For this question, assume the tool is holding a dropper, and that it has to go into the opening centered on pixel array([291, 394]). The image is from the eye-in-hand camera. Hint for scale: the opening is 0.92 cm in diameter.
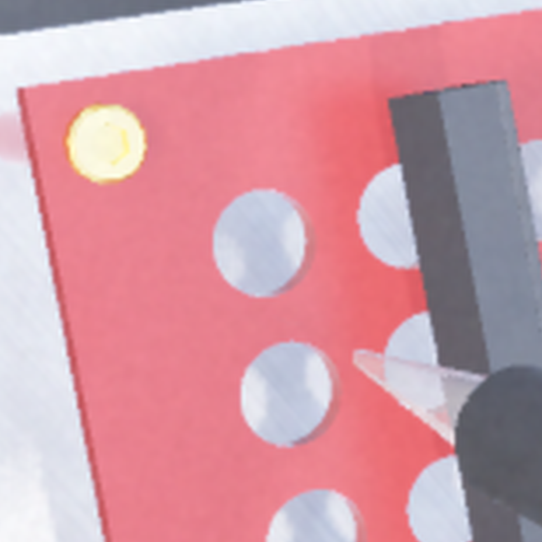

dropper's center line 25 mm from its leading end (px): [504, 427]
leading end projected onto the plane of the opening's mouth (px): [203, 320]
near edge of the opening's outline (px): [242, 381]
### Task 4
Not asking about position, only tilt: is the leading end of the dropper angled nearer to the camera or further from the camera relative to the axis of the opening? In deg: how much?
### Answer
nearer, 2°
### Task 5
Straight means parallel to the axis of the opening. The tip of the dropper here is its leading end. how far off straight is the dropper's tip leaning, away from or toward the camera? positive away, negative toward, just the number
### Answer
-2°
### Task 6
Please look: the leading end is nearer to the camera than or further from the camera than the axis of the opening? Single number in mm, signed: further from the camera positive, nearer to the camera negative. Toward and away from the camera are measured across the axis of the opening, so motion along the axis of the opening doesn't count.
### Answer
-9.3
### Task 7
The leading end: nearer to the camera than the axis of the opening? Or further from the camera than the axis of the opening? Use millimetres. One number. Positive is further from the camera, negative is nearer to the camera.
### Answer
-9.3
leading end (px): [360, 358]
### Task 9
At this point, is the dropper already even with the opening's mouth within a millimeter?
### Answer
no
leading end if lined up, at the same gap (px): [458, 442]
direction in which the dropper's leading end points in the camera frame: [-0.53, -0.22, 0.82]
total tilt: 5°
